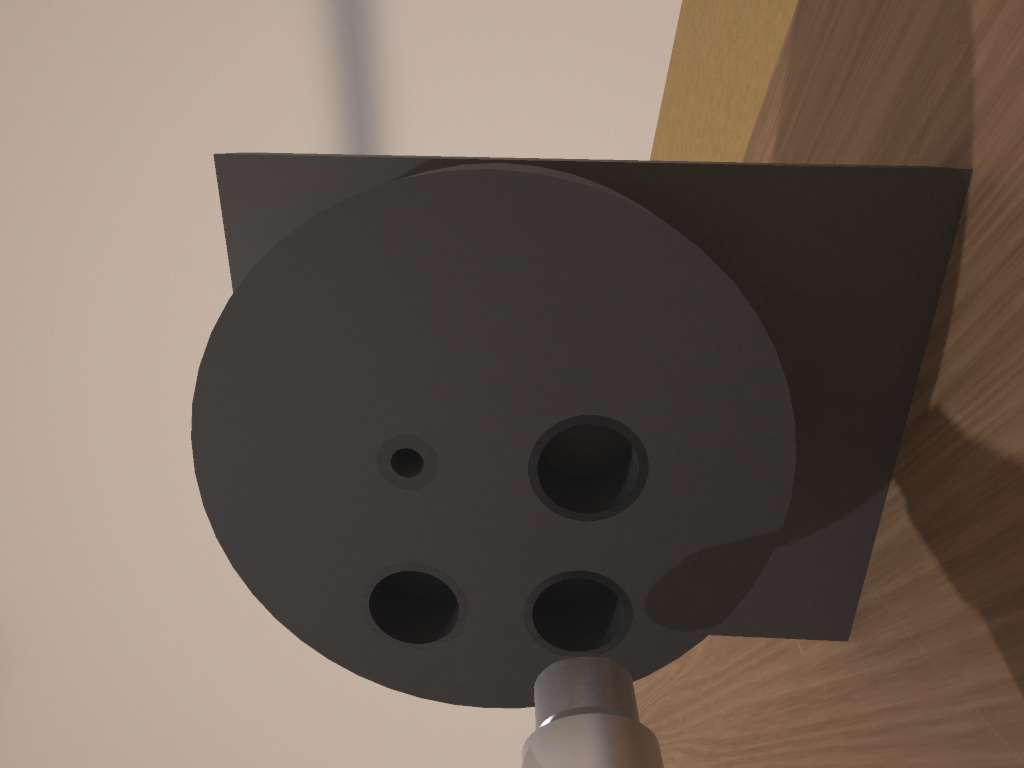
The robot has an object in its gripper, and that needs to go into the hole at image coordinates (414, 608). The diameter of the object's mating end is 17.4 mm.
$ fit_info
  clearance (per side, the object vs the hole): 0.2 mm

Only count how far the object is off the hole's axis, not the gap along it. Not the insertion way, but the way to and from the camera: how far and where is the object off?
1.2 mm too far from the camera
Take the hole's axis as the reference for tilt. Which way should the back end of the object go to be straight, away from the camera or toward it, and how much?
Toward the camera, 11 degrees.
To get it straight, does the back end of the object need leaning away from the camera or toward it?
Toward the camera
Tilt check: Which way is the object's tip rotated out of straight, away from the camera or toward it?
The tip is rotated 11° toward the camera.
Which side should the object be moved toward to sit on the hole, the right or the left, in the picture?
left
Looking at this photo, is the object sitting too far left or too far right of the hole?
It's sitting too far right.
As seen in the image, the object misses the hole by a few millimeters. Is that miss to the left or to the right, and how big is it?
To the right, 32.6 mm
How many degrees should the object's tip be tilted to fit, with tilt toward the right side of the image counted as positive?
4°
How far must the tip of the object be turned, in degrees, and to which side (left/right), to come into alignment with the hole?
4 degrees, right
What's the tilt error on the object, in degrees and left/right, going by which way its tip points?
4° left
